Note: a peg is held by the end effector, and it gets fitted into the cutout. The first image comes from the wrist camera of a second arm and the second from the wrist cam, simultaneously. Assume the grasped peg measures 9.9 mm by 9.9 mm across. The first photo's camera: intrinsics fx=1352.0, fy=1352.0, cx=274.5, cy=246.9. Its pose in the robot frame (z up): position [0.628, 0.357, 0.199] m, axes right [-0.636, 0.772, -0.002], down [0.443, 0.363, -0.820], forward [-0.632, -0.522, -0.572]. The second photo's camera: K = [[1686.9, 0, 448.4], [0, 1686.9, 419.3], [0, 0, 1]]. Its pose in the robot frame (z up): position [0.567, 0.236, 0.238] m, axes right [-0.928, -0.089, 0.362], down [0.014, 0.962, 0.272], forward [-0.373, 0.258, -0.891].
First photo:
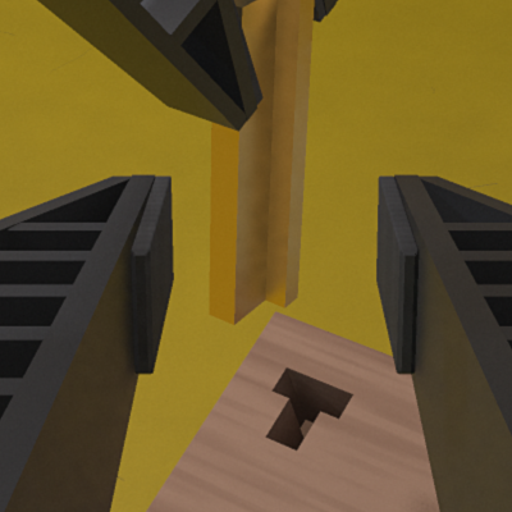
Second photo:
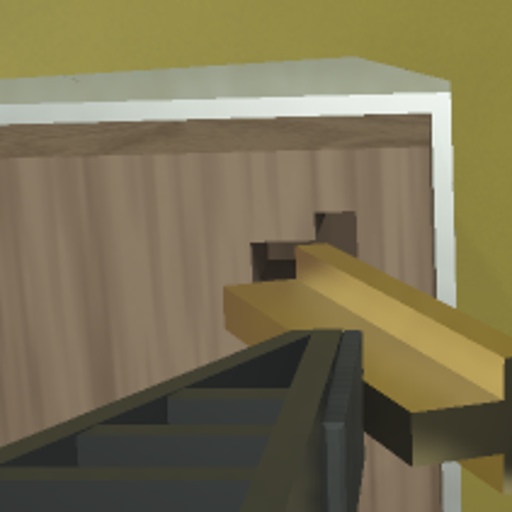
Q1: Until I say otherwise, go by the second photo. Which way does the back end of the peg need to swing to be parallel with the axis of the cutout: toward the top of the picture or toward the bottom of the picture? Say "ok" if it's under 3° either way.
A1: ok
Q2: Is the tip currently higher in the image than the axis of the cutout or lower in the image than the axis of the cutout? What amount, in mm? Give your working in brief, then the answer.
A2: Tip at [276, 301], cutout at [305, 265]
Gap along the axis ≈ 27.0 mm
Pushed straight in, it lands at [301, 241]
Its miss has a component of 24.0 px toward the top of the picture
Scale that way ≈ 9.31 px/mm
Offset = 24.0 / 9.31 = 2.6 mm
Final answer: 2.6 mm higher
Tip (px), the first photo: [244, 301]
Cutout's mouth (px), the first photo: [300, 411]
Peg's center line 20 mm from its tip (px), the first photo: [248, 164]
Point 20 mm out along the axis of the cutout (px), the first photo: [273, 336]
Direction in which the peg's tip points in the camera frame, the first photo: [-0.04, 0.85, 0.53]
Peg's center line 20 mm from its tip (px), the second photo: [358, 354]
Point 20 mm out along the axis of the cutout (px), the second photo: [287, 311]
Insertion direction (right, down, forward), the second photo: [0.00, -0.30, 0.95]
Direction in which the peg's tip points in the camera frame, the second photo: [-0.42, -0.27, 0.87]
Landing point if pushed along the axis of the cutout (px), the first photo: [284, 406]
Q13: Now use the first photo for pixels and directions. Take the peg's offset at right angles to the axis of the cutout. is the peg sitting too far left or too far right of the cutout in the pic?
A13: too far left
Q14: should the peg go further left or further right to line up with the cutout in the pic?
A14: further right
